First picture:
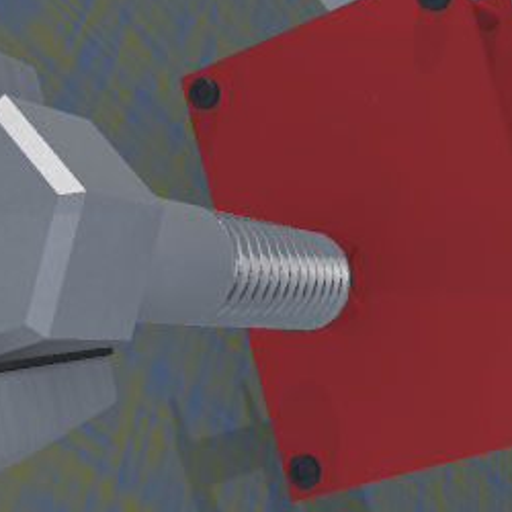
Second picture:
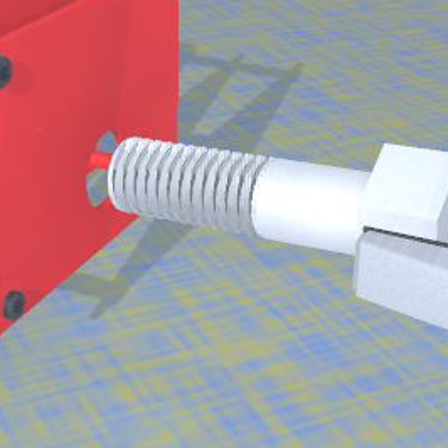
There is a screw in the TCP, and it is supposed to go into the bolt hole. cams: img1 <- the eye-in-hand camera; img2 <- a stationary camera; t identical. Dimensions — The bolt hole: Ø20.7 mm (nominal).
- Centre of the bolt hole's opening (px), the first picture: (323, 279)
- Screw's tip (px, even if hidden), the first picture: (308, 281)
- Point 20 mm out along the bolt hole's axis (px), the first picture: (266, 284)
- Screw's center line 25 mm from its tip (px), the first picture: (238, 271)
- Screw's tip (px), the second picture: (127, 173)
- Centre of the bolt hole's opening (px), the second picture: (106, 170)
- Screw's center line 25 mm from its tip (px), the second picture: (212, 188)
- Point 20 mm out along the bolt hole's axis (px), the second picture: (177, 184)
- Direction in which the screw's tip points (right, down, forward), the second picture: [-0.88, -0.14, 0.46]
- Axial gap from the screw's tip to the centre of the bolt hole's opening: 6.0 mm
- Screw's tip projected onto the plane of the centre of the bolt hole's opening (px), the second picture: (106, 169)
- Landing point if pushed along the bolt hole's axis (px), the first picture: (323, 279)
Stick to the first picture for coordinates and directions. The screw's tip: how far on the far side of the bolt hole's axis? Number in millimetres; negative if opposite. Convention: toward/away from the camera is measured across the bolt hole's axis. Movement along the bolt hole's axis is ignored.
-0.1
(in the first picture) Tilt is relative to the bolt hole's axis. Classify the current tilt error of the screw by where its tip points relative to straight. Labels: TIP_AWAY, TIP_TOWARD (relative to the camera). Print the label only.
TIP_AWAY
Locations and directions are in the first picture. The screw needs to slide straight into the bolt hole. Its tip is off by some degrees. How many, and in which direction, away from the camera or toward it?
3.5 degrees, away from the camera.
